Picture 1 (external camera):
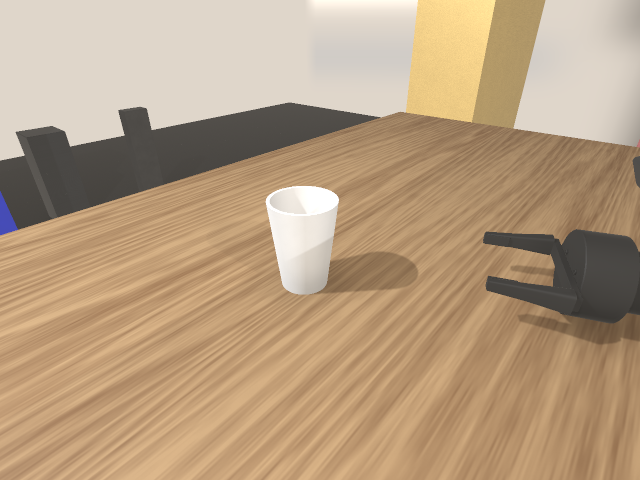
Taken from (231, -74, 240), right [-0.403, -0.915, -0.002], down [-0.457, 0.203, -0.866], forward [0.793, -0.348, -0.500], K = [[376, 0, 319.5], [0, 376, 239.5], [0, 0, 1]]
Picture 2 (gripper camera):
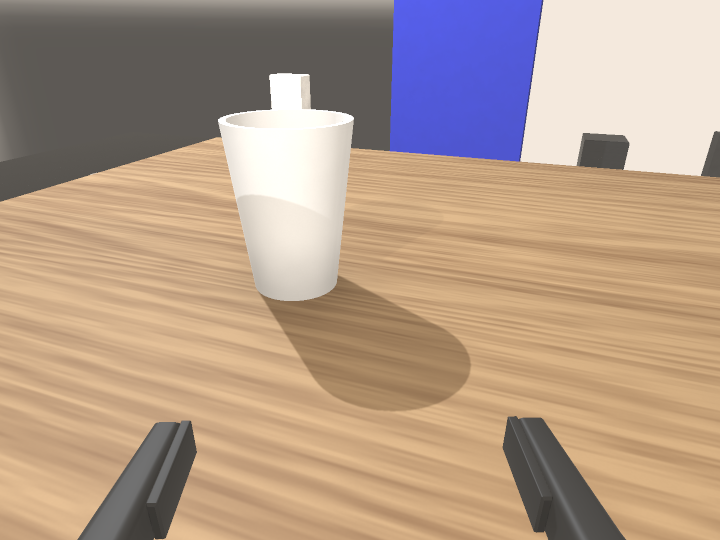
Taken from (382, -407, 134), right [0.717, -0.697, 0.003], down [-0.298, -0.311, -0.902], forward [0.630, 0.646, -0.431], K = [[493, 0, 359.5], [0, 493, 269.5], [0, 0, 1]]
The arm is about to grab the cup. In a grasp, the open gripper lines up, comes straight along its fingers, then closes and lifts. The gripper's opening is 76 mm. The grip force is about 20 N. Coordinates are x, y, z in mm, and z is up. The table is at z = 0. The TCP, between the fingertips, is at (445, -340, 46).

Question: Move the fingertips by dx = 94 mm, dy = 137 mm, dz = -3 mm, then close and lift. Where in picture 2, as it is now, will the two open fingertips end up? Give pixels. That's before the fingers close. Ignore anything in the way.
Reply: (234, 220) and (373, 219)

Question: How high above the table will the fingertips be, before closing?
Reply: 42 mm

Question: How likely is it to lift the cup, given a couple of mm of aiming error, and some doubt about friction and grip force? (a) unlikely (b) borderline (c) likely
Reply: b
